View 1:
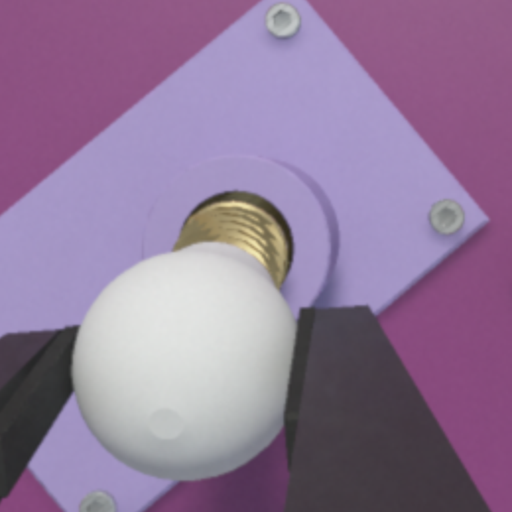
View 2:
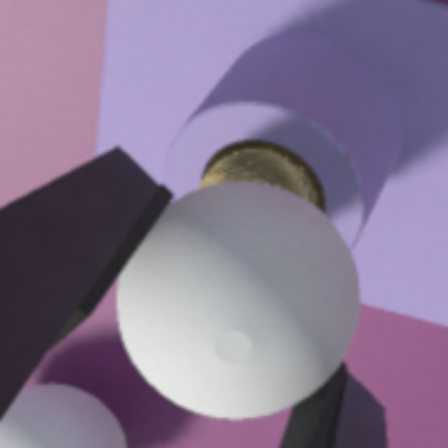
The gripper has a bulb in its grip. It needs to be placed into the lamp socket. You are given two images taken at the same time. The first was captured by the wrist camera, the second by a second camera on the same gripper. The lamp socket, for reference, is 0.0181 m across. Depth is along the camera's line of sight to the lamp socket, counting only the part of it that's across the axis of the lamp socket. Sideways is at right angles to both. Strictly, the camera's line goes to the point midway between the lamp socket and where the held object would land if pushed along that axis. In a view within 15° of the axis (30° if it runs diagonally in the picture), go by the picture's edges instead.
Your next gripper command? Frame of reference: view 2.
Swing the bulb's rear end 7.1° left and 18.1° away from the camera, pivoting on its leading end. Then guide it straight in.
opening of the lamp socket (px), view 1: [235, 248]
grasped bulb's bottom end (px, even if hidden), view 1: [234, 250]
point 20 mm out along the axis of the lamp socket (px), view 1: [213, 258]
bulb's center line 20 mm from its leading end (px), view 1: [211, 309]
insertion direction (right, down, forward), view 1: [-0.01, 0.03, 1.00]
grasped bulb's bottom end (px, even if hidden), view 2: [256, 204]
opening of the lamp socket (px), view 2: [263, 196]
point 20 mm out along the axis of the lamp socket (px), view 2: [215, 271]
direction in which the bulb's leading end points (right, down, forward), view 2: [-0.15, -0.31, 0.94]
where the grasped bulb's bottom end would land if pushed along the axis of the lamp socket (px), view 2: [262, 194]
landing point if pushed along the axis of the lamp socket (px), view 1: [237, 249]
